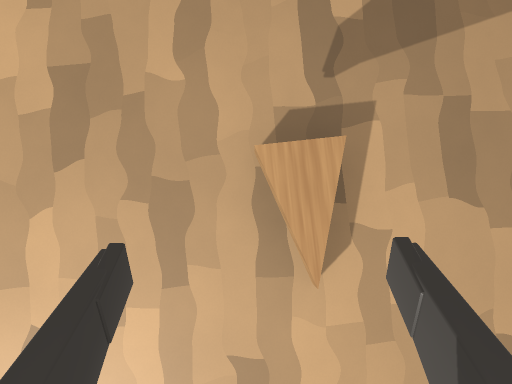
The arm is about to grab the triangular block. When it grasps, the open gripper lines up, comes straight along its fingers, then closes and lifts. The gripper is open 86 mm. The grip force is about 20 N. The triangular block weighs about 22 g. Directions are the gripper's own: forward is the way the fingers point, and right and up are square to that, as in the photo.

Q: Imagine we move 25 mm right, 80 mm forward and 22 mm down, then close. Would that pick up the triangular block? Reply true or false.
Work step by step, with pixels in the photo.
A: Open fingertips: (223, 197) and (386, 194)
Their height above the table: 12 mm
Way in: clear.
The fingers overlap it by 16 mm from their tips.
Width at the pads: 33 mm
Once gripped, the pads press on it about 20° from head-on.
Weight: about 22 g
Center of mass: (303, 190)
The pads can hold that.
Answer: true
